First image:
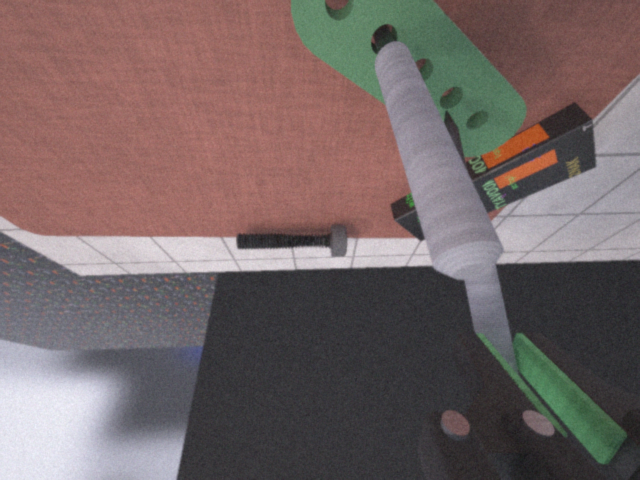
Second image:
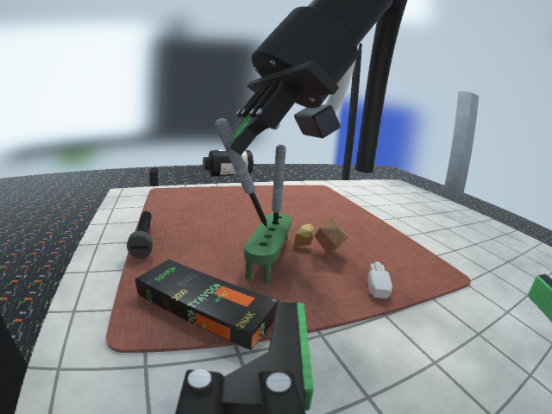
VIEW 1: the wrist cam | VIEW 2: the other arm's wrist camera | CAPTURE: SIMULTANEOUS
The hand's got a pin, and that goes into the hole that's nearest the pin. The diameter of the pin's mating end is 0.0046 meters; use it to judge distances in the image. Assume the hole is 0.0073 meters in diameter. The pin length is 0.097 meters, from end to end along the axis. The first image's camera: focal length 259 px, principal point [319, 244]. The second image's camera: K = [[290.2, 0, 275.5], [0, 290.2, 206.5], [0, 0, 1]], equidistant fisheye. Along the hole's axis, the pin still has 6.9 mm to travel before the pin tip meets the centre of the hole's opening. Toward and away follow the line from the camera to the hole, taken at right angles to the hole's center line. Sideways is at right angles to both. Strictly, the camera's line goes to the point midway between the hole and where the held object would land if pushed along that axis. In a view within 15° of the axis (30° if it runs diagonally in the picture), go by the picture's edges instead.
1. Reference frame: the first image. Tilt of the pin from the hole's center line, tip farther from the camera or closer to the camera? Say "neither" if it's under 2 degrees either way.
closer

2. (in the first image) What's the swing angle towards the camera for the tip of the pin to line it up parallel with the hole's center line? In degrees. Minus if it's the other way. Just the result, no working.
-24.5

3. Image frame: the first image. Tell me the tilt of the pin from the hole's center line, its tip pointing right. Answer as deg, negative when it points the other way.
12.6

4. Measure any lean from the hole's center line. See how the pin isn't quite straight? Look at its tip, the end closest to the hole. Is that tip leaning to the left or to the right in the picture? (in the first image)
Right

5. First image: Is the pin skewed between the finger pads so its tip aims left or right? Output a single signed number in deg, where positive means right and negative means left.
-8.3
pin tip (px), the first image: [446, 110]
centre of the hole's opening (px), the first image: [451, 98]
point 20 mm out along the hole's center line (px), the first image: [471, 135]
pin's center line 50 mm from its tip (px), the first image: [478, 265]
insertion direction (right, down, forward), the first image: [-0.03, -0.84, 0.54]
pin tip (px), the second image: [266, 227]
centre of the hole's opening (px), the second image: [267, 236]
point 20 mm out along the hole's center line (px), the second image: [269, 213]
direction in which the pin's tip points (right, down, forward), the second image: [0.31, 0.77, 0.55]
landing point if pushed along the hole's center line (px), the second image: [266, 234]
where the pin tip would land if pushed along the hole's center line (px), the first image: [440, 99]

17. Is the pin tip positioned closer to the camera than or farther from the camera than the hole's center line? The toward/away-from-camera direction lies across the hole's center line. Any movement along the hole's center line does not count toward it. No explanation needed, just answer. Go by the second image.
farther

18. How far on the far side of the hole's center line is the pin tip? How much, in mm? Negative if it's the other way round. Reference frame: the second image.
3.3
